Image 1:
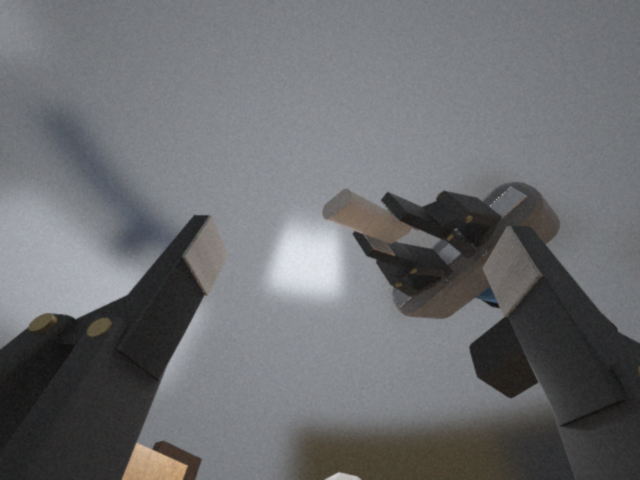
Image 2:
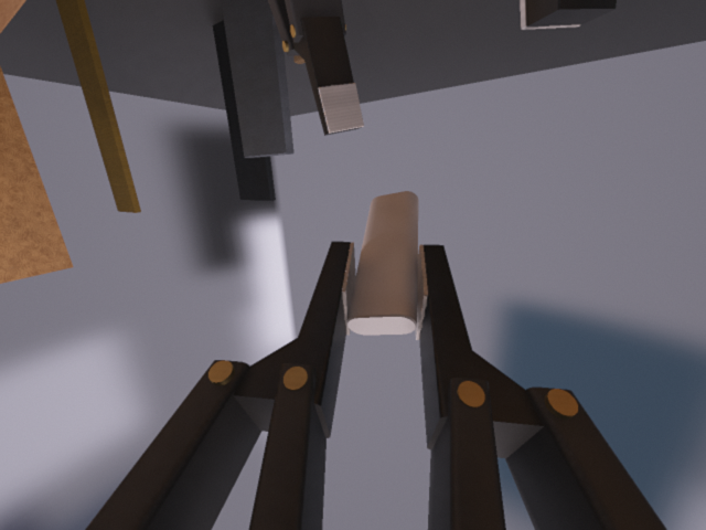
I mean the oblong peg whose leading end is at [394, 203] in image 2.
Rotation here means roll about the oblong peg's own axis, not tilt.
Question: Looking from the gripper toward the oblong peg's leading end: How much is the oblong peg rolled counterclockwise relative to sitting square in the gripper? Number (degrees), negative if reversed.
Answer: 15

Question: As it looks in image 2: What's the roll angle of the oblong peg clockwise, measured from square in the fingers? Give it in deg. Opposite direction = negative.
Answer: -15

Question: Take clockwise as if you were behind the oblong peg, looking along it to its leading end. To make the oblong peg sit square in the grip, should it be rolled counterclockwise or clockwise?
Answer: Clockwise

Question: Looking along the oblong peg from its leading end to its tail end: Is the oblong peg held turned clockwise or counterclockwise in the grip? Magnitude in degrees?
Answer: 15° clockwise
